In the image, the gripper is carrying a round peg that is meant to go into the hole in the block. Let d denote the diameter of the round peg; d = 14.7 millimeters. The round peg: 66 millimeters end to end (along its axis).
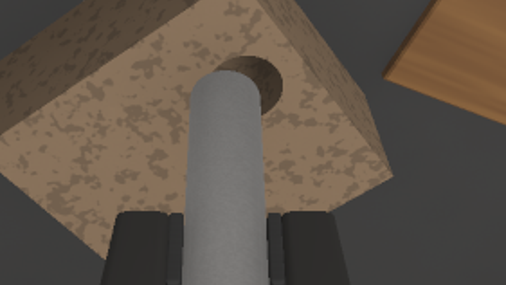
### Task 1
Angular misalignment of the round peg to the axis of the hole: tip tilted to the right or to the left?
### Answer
Right
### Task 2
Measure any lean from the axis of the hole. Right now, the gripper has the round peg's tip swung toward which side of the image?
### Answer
Right
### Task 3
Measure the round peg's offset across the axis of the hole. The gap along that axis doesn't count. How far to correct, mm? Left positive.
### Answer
-4.4 mm
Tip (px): (225,99)
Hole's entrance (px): (244,88)
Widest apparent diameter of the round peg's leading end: 70 px
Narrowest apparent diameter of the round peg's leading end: 57 px
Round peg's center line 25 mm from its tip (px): (225,177)
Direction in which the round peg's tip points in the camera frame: [0.00, -0.67, 0.74]
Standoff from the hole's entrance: 2.9 mm
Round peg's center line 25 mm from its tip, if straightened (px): (237,176)
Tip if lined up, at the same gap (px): (246,96)
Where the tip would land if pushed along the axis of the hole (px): (224,91)
